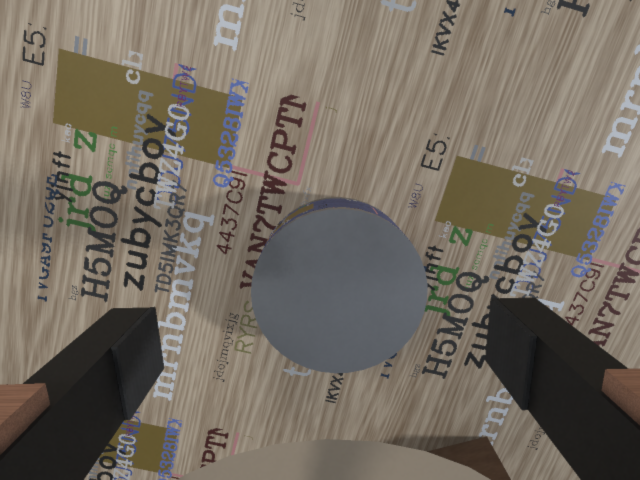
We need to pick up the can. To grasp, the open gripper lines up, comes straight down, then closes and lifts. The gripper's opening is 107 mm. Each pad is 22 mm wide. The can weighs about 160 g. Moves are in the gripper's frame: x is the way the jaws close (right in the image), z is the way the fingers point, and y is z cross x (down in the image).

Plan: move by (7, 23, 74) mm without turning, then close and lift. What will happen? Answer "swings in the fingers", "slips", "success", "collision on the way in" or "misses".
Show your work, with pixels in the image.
Open fingertips: (233, 306) and (437, 300)
Their height above the table: 20 mm
Way in: clear.
The fingers overlap it by 15 mm from their tips.
Width at the pads: 84 mm
Once gripped, the pads press on it head-on.
Weight: about 160 g
Center of mass: (337, 282), 10 mm horizontally from the middle of where it's gripped
The pads can hold that.
Answer: success

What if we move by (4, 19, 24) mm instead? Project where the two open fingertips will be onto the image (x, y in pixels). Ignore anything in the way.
(200, 350) and (467, 343)

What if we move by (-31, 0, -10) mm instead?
(47, 356) and (399, 347)

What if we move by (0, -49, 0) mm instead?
(138, 187) and (501, 177)

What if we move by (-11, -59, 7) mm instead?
(107, 152) and (457, 143)

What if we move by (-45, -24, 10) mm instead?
(29, 262) and (347, 254)

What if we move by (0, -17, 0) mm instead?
(153, 288) and (491, 279)
